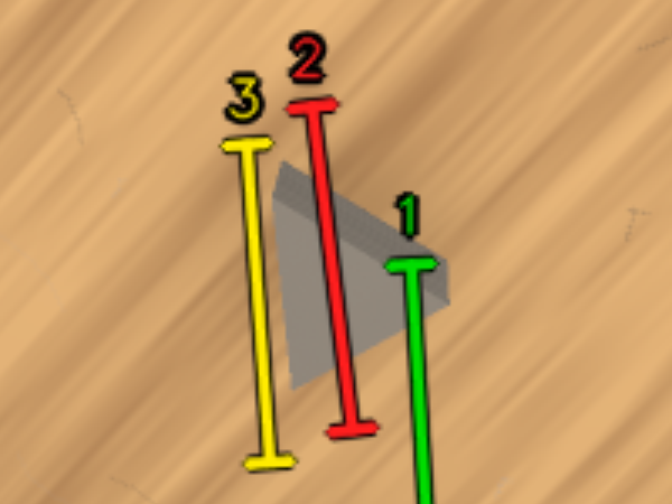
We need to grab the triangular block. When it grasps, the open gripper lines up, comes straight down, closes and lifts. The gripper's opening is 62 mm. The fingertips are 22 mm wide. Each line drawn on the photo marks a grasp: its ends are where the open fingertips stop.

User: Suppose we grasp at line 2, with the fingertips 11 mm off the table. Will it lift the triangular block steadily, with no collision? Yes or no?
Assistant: Yes
